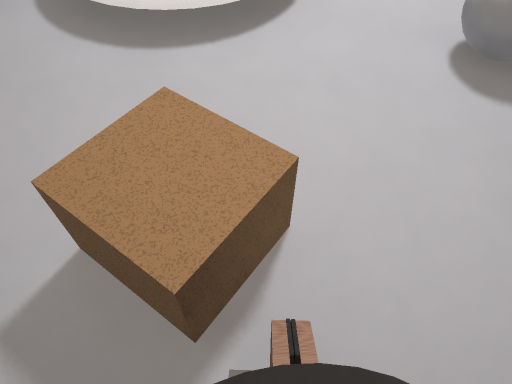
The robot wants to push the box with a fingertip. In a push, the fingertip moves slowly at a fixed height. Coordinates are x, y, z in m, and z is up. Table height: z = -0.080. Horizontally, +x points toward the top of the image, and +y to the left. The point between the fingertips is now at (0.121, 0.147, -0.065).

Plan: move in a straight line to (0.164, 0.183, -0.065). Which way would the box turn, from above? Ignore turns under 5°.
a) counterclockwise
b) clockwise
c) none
c
